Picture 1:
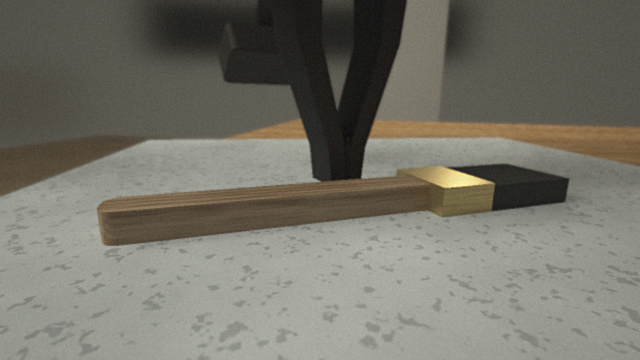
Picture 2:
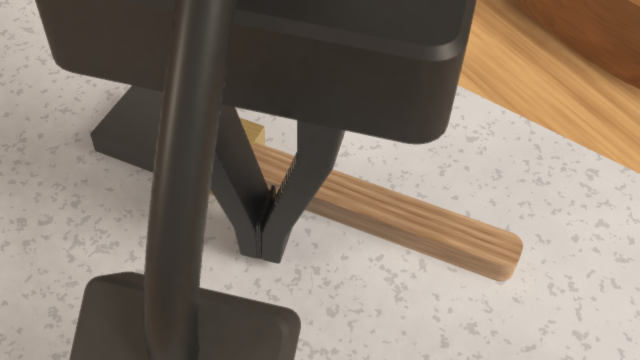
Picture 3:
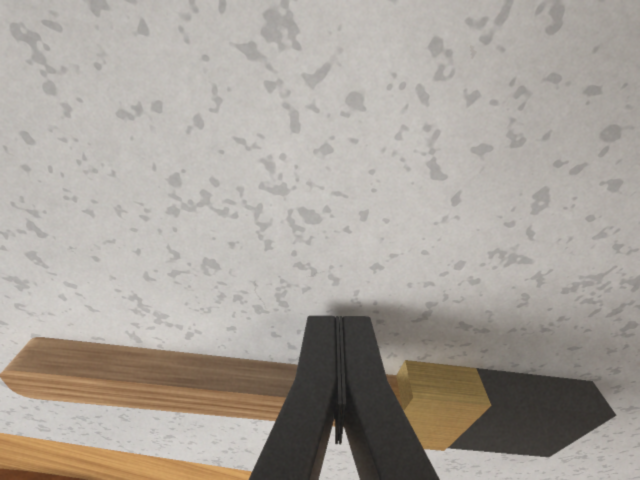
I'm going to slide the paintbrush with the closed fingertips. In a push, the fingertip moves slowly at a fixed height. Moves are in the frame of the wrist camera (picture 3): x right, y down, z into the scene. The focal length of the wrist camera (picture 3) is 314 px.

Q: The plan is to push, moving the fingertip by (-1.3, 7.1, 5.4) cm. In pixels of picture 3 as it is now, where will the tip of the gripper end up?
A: (303, 454)

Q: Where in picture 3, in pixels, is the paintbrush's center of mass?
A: (362, 401)

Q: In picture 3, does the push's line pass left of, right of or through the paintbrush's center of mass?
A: Left of it

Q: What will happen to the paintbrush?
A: It slides, and turns counterclockwise by about 40° (seen from above).

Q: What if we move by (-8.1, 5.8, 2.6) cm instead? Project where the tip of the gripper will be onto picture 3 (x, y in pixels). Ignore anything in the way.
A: (120, 470)
